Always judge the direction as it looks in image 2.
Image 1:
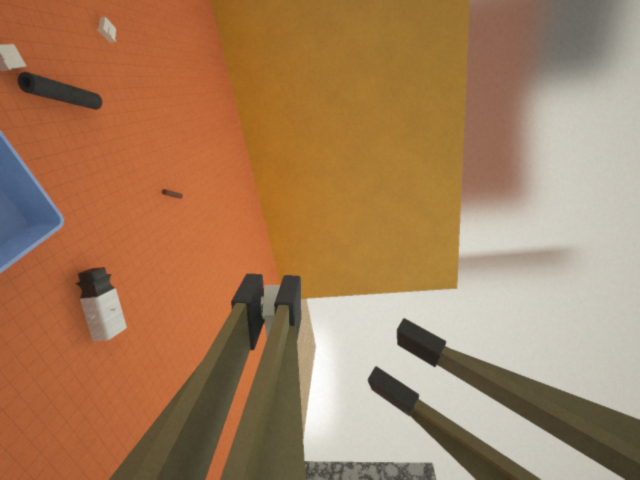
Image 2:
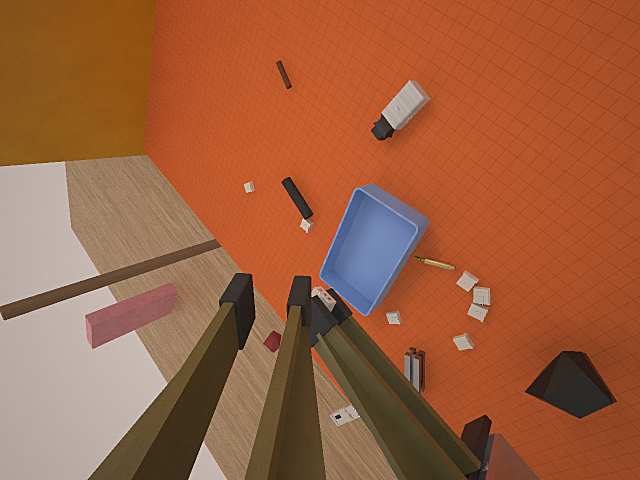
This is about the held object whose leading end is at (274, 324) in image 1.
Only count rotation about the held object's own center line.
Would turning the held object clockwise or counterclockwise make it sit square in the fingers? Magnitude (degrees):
Counterclockwise, 8°

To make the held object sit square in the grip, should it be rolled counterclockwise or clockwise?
Counterclockwise
